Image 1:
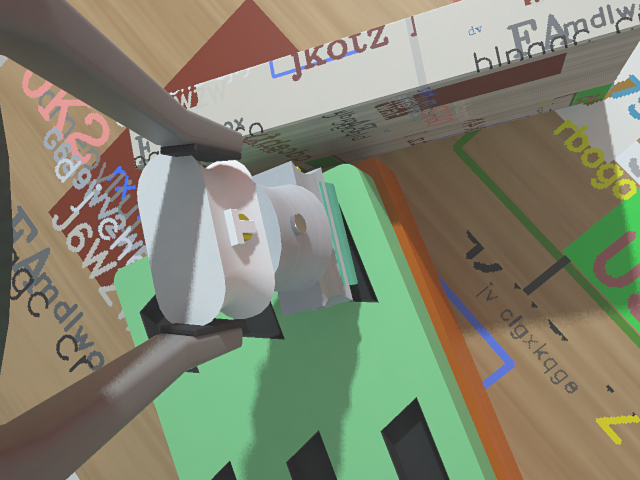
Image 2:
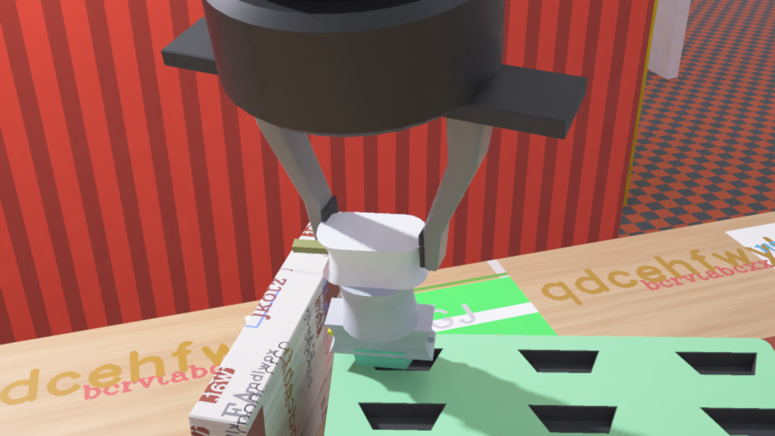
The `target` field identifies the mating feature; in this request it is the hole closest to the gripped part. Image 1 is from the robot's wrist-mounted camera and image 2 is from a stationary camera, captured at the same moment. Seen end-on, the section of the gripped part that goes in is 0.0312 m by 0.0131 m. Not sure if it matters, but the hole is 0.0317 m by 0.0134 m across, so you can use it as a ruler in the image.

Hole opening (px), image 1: [337, 260]
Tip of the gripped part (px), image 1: [328, 239]
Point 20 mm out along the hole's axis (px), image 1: [318, 261]
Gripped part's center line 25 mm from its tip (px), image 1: [283, 238]
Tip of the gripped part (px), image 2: [384, 354]
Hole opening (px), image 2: [402, 359]
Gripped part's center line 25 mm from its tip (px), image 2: [379, 311]
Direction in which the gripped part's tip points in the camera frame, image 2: [0.07, 0.76, 0.65]
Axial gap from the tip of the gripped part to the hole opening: 1.7 mm
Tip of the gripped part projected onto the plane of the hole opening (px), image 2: [384, 358]
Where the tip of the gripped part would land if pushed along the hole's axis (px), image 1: [330, 239]
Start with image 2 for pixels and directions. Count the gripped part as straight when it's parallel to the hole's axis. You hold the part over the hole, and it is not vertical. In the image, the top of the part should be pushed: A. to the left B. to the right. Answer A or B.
B
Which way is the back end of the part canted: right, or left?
It's canted left.
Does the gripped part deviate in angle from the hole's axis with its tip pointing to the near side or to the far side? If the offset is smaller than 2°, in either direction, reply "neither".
Far side
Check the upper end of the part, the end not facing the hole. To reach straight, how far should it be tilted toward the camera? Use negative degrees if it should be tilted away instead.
-11.8°
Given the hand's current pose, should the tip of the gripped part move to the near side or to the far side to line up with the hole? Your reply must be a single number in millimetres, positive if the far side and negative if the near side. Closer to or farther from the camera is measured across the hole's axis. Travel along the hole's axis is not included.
-0.4
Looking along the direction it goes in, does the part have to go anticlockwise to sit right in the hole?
Yes
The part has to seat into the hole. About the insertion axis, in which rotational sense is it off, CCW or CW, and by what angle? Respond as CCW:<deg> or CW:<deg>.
CW:7.7
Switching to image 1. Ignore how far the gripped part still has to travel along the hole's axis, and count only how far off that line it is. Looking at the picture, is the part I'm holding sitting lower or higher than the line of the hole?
higher
